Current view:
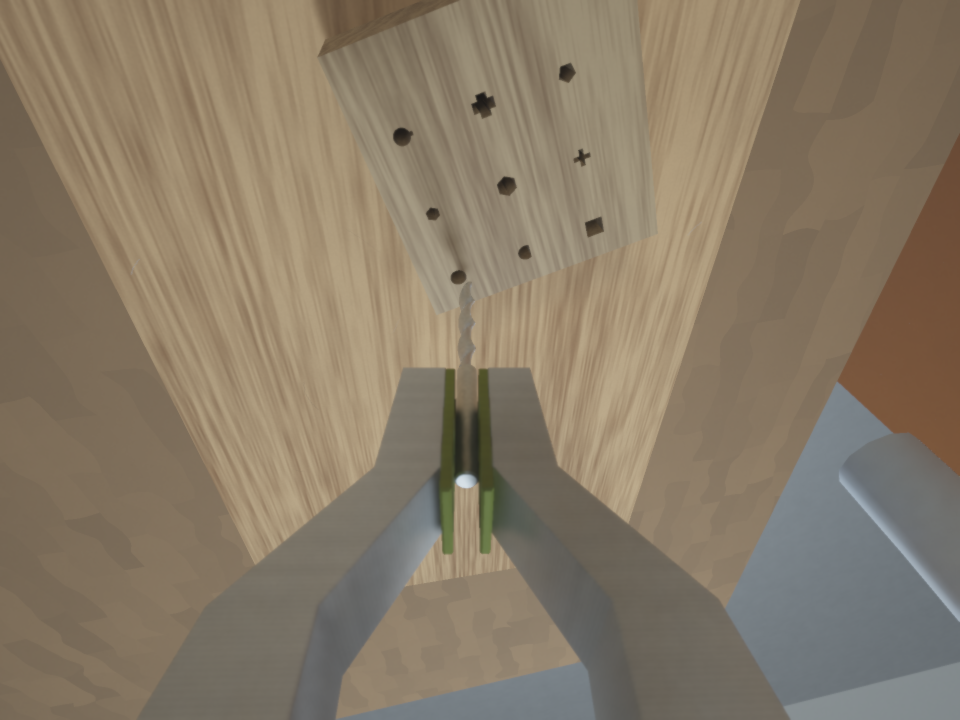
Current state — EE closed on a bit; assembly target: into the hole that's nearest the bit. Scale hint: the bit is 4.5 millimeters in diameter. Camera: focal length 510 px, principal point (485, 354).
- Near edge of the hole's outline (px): (456, 270)
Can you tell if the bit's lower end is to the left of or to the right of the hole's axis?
Right
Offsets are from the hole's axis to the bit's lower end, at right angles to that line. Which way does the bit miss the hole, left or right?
right
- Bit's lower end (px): (466, 287)
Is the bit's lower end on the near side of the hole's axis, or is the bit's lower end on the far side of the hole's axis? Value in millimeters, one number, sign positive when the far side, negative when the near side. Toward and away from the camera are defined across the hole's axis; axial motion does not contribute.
2.3
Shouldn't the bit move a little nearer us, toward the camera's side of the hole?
Yes
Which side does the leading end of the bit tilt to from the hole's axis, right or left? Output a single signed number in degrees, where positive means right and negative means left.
8
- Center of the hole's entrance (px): (458, 277)
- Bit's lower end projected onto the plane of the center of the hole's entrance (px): (465, 282)
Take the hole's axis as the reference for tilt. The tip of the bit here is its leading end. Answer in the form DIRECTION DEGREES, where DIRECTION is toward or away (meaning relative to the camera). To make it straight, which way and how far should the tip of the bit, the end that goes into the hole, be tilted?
toward 4
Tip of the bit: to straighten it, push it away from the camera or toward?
Toward
